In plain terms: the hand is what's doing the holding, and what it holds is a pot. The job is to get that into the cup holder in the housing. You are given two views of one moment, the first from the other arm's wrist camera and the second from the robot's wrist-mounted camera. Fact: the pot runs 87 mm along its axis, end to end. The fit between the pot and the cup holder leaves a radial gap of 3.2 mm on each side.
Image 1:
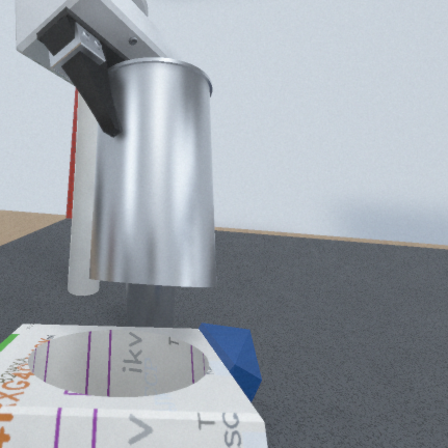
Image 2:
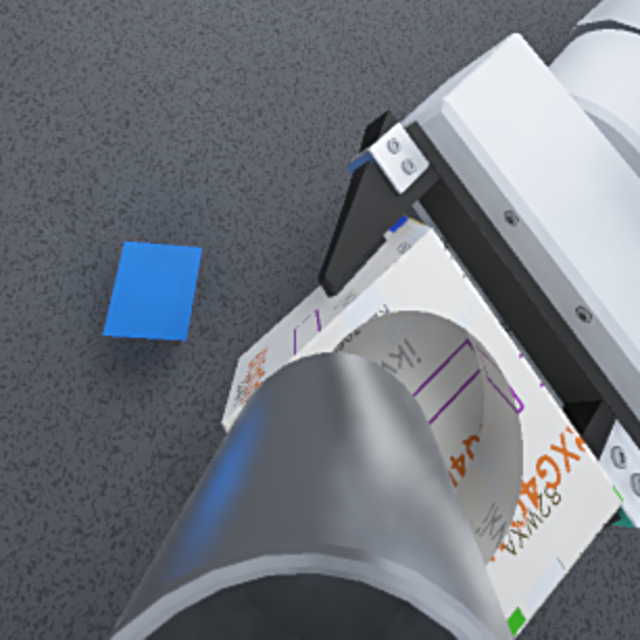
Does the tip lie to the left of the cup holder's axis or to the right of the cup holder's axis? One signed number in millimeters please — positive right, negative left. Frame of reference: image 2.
-20.2
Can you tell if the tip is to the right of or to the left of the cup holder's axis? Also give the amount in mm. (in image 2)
left, 20.2 mm
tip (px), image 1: [151, 282]
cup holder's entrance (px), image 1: [118, 355]
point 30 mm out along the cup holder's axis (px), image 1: [121, 247]
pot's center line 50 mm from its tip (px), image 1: [153, 157]
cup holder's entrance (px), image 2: [412, 445]
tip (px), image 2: [330, 489]
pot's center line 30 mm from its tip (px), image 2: [323, 583]
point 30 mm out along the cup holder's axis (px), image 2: [438, 508]
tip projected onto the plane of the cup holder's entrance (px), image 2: [326, 454]
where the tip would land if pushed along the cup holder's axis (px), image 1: [152, 339]
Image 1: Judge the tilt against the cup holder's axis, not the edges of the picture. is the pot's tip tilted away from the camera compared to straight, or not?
no
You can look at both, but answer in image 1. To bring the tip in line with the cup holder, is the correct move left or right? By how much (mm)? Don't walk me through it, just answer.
left, 11.4 mm
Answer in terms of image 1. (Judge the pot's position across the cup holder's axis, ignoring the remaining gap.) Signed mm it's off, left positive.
-11.4 mm
